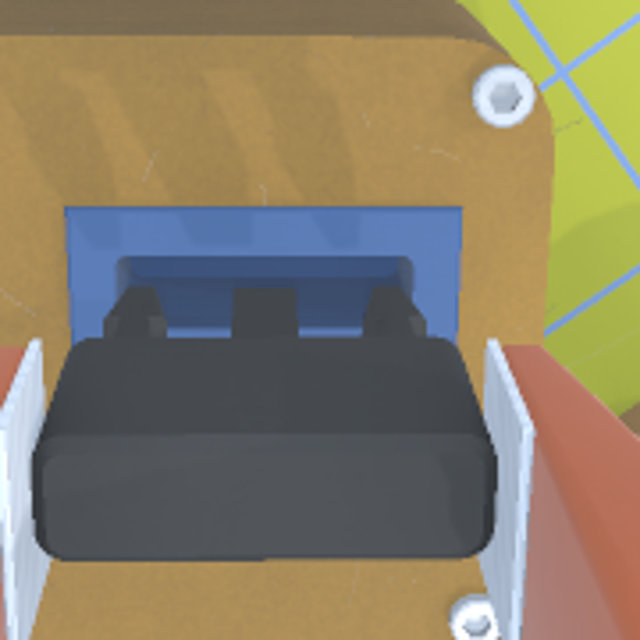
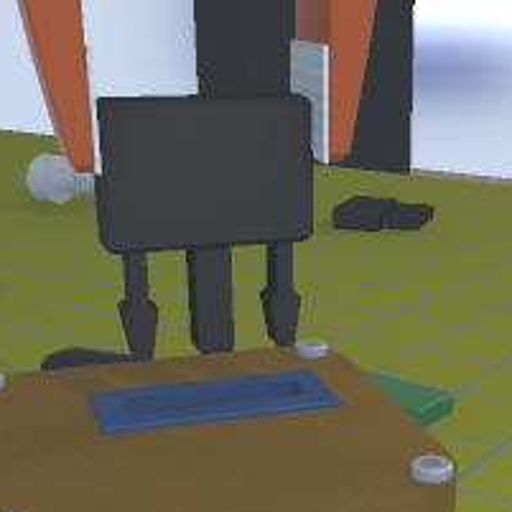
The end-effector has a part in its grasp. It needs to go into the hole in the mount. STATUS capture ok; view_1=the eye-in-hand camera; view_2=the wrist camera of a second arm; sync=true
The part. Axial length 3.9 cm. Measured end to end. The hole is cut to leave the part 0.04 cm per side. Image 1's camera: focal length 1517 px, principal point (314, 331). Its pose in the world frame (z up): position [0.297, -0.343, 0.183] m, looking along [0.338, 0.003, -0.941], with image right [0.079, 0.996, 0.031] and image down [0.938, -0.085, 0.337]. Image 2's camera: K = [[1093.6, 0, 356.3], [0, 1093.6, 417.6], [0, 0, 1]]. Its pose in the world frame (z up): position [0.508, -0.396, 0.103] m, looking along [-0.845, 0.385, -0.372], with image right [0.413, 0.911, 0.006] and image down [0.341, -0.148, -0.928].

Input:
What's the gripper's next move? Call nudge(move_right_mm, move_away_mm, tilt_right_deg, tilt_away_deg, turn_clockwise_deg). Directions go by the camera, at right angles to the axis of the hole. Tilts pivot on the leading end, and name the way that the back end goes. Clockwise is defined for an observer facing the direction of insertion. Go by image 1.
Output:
nudge(0.0, 0.0, 0, 0, 0)
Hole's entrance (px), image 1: (264, 292)
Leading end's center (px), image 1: (264, 320)
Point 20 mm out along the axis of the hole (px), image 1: (265, 364)
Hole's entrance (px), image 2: (214, 396)
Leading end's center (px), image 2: (212, 347)
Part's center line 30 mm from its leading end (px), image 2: (204, 159)
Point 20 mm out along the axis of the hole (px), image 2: (209, 278)
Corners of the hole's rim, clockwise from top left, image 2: (120, 398), (294, 379), (307, 393), (127, 414)
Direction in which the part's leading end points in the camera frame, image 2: [-0.01, 0.93, 0.37]
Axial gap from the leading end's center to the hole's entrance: 8.5 mm
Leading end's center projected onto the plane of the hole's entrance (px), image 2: (214, 396)
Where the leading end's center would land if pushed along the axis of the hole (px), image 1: (264, 292)
